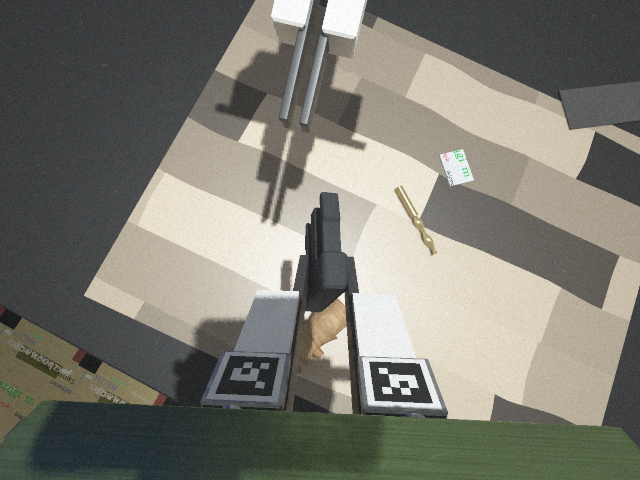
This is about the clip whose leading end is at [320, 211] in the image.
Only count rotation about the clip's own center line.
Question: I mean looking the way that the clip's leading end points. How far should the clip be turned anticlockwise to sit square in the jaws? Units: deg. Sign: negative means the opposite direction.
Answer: 14

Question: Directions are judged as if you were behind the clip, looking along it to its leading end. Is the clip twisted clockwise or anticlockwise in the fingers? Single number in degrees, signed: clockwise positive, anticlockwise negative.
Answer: 14

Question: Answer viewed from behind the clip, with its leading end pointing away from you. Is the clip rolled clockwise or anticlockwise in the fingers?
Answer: Clockwise

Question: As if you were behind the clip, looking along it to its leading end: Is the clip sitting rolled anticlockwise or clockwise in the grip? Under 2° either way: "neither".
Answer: Clockwise

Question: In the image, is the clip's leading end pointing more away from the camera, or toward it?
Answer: Away
